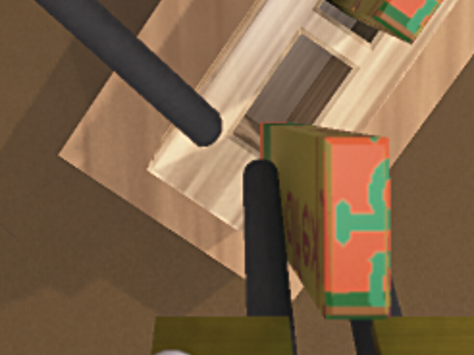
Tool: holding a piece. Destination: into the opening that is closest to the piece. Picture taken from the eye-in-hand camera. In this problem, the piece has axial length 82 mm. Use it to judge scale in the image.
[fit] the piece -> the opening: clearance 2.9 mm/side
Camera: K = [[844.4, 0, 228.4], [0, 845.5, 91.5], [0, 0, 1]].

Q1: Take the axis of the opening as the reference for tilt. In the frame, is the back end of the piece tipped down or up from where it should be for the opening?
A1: up
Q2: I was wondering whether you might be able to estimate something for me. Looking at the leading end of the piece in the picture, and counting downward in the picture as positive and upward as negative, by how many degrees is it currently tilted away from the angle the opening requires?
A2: +9°
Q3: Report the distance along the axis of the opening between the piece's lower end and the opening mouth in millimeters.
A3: Can't tell exactly when looking along the axis: about 0 to 16 mm. A side view would settle it.
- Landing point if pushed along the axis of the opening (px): [277, 167]
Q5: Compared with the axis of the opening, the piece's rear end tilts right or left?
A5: Right
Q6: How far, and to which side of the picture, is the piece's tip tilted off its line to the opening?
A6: 4° to the left
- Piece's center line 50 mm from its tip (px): [314, 197]
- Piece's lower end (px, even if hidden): [277, 170]
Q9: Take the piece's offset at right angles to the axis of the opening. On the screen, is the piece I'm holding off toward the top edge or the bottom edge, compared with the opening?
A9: bottom
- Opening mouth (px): [292, 101]
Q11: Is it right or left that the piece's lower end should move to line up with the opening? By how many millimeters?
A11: Right, 3.0 mm
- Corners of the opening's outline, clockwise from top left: [301, 33], [353, 68], [282, 168], [231, 134]
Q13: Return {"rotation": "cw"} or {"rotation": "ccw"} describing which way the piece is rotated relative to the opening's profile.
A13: {"rotation": "ccw"}
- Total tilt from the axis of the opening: 10 degrees
